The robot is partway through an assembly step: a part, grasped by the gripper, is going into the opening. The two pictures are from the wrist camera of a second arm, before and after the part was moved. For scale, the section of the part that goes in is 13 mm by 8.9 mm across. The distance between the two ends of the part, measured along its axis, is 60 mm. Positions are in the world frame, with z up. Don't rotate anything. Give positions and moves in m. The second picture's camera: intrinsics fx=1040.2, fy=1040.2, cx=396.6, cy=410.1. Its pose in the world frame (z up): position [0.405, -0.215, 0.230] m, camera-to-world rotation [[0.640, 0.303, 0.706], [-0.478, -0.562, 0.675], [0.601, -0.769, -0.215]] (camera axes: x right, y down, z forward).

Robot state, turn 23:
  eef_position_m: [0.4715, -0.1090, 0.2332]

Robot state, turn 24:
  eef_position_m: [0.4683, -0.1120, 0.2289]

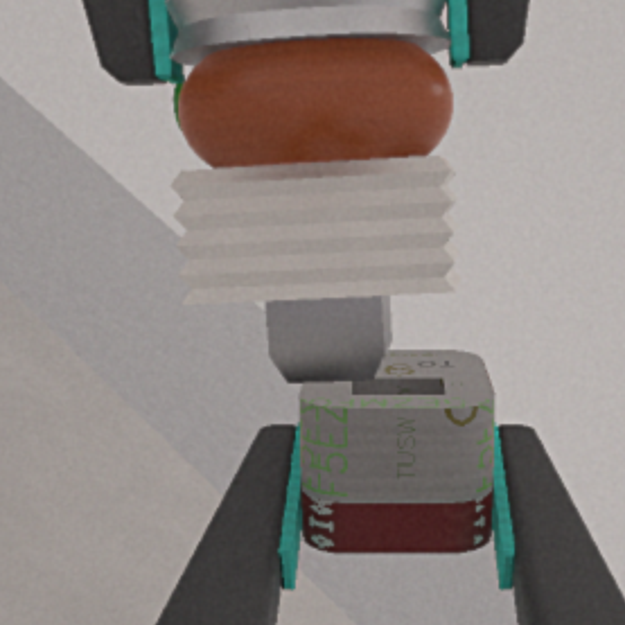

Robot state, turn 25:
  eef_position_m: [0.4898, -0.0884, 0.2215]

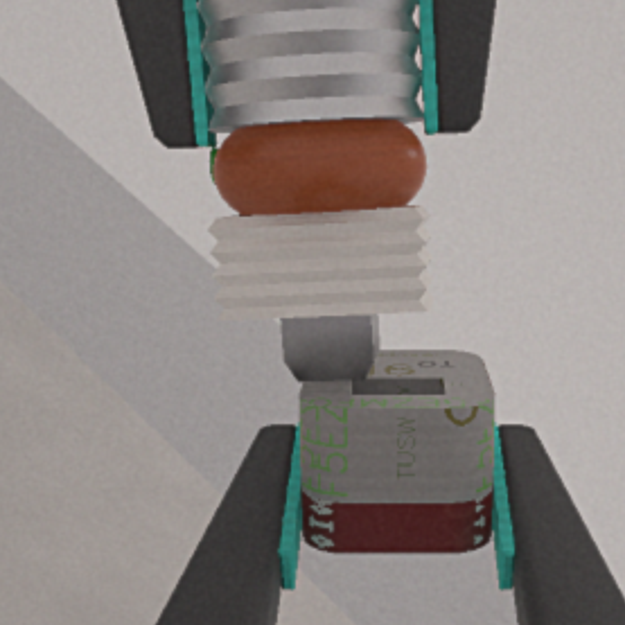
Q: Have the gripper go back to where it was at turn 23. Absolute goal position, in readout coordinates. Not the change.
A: [0.4715, -0.1090, 0.2332]
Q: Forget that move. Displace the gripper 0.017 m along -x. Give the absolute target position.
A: [0.4728, -0.0884, 0.2215]
